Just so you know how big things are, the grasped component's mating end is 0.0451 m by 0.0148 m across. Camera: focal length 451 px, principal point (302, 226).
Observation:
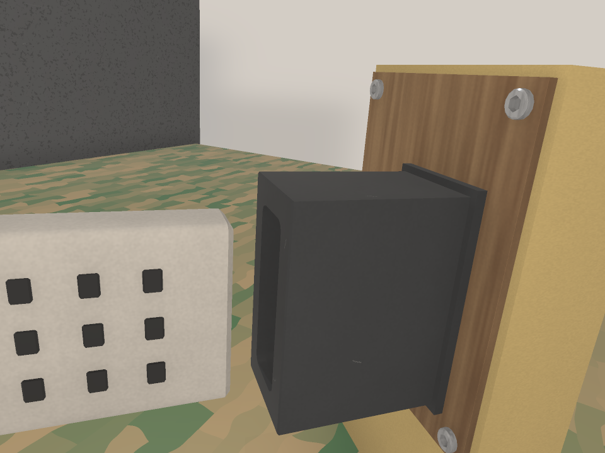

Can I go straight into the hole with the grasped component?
Yes. It's lined up and straight, so slide it straight in.
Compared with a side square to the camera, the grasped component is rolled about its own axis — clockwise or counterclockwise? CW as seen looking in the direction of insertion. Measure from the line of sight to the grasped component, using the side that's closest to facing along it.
Clockwise
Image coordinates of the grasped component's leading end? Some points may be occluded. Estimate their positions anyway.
(226, 303)
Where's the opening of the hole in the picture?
(267, 299)
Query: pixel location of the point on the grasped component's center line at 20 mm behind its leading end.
(139, 312)
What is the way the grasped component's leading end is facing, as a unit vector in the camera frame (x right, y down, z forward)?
[0.94, -0.04, 0.33]
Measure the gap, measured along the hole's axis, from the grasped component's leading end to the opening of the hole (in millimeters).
10.1
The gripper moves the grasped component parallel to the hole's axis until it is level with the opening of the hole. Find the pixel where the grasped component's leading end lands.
(267, 299)
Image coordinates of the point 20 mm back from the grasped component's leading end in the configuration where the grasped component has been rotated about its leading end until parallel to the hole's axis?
(139, 312)
